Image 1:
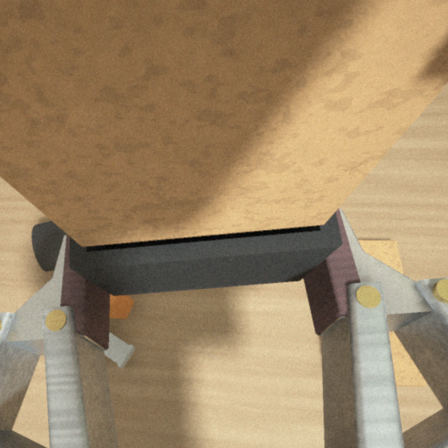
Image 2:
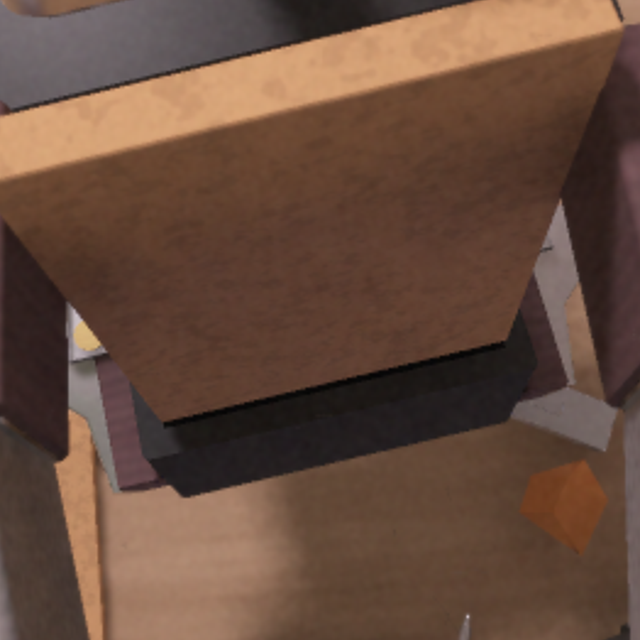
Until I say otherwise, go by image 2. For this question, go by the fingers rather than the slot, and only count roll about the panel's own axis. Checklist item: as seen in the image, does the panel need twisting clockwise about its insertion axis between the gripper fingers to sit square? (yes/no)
Yes
